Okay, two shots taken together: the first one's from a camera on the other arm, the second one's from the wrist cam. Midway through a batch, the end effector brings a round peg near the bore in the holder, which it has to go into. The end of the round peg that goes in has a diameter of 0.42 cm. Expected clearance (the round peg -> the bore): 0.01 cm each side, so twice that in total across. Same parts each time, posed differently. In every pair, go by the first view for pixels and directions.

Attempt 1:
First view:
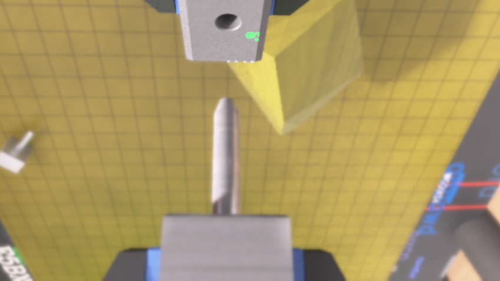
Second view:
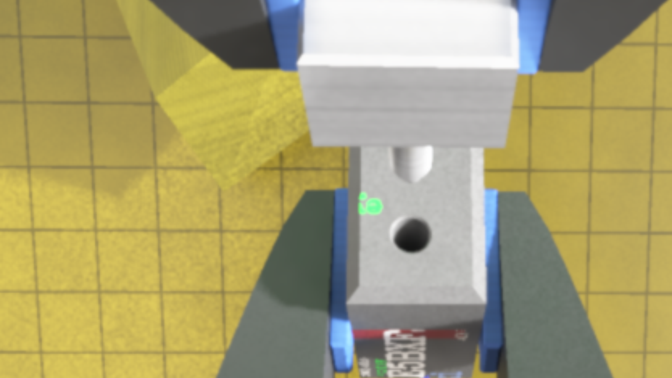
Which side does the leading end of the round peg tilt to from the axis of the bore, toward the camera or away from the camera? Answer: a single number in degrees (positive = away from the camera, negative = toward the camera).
0

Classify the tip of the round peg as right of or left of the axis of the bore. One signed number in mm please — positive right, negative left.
0.0

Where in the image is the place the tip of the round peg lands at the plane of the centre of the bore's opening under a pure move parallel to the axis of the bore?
[228, 22]

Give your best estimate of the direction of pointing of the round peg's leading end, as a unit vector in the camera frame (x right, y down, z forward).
[0.00, -0.91, 0.42]

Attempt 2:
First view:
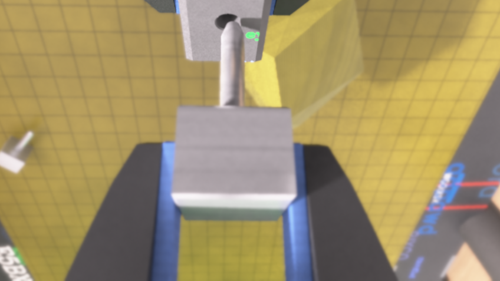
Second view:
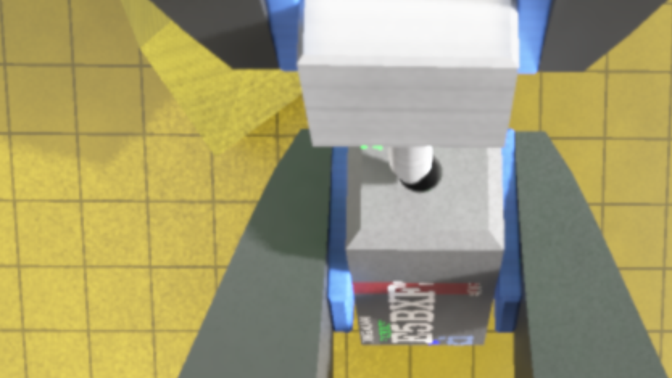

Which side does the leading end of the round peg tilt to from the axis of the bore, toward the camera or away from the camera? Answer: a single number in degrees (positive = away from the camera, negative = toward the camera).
0

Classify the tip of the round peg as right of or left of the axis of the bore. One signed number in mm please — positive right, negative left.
0.9

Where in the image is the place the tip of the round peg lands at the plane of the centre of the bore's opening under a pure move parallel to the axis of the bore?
[233, 20]

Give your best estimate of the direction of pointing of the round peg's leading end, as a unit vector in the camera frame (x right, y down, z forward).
[0.00, -0.91, 0.42]

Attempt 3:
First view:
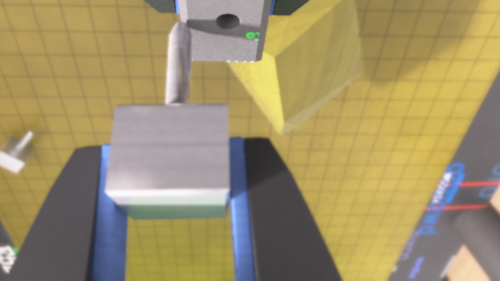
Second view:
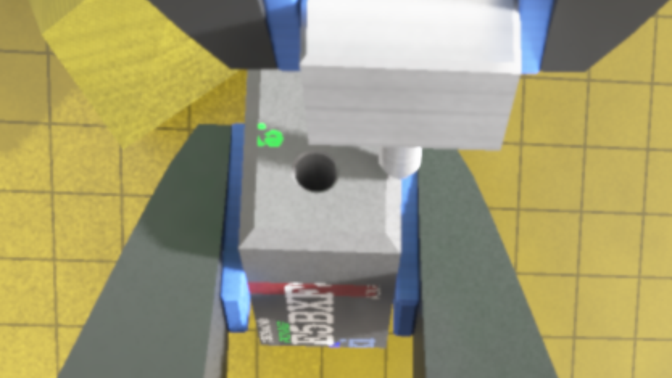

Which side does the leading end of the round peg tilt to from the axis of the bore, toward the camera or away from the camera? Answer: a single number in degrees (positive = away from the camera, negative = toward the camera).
1

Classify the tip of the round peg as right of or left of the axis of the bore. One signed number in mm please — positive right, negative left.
-8.6

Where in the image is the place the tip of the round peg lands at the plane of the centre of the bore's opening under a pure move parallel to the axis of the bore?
[181, 22]

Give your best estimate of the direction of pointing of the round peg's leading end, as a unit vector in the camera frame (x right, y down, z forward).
[-0.03, -0.90, 0.43]
